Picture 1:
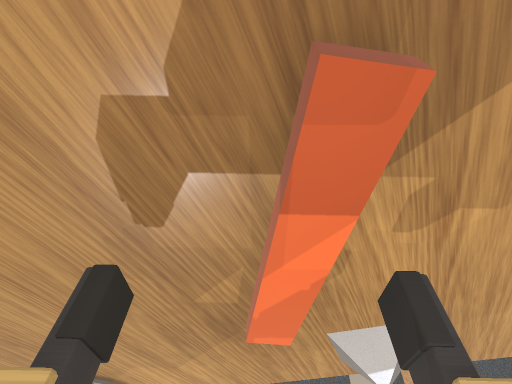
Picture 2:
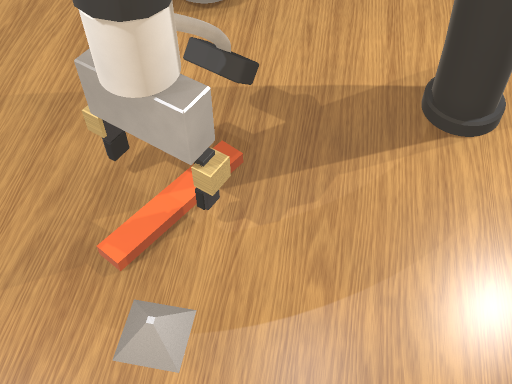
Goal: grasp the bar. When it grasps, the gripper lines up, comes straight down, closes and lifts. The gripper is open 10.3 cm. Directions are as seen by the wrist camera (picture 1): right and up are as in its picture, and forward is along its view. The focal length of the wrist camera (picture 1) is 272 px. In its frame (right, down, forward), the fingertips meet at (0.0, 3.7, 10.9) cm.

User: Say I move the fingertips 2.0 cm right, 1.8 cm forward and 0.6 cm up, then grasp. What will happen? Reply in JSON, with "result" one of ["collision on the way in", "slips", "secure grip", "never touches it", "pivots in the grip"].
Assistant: {"result": "secure grip"}

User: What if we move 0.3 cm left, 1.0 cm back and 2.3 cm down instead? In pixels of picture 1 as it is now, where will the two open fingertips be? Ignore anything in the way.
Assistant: (105, 353) and (389, 360)

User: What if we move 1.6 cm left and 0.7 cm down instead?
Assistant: (88, 298) and (345, 304)

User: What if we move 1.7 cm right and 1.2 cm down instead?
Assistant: (170, 312) and (427, 317)

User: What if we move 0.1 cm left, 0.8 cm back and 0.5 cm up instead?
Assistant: (113, 273) and (390, 279)

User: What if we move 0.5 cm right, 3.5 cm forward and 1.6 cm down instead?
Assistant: (168, 289) and (362, 293)
